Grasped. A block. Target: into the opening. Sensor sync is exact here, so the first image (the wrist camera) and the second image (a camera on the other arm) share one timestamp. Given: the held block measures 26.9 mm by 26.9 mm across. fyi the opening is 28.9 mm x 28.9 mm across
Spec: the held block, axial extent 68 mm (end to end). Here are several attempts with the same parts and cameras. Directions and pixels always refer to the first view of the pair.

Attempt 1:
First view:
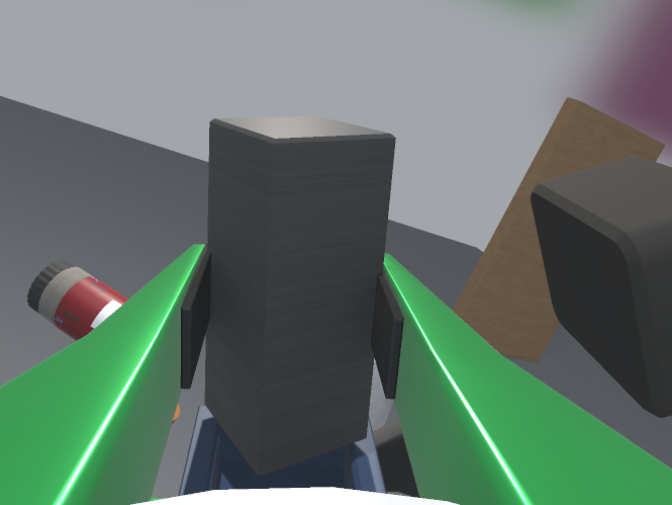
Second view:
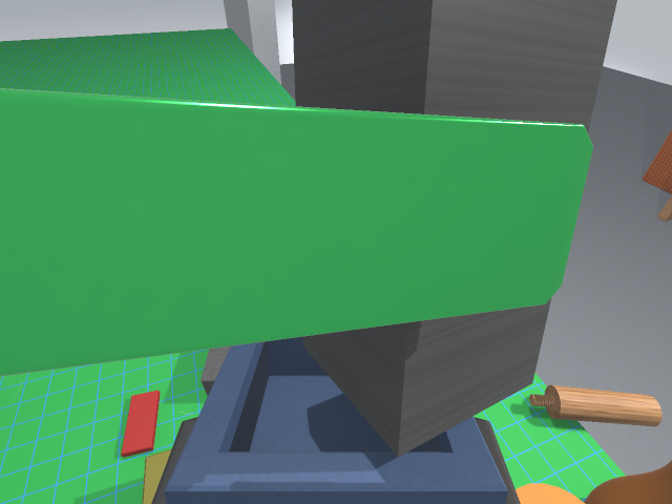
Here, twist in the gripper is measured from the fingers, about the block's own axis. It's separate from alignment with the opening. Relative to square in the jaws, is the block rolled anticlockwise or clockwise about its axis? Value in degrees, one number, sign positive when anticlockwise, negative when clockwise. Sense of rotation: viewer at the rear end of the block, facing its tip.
30
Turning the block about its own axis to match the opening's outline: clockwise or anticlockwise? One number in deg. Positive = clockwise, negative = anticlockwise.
30
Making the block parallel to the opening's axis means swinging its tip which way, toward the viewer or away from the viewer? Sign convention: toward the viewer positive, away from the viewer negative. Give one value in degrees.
0

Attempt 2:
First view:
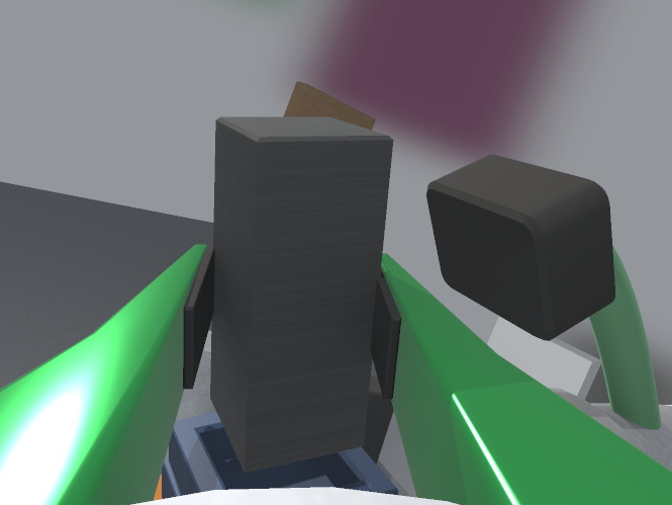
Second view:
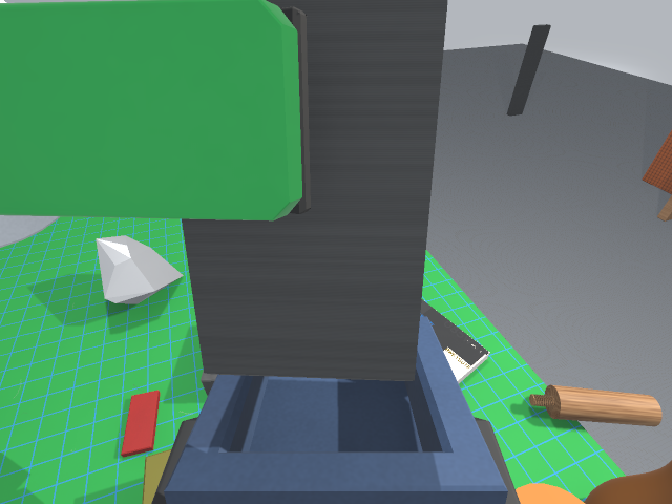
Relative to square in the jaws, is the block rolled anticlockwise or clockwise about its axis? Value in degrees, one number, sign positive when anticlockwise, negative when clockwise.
22
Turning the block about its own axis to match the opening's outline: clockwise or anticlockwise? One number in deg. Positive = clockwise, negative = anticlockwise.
-3
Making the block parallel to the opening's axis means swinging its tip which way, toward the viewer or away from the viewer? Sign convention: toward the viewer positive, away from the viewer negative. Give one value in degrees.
0
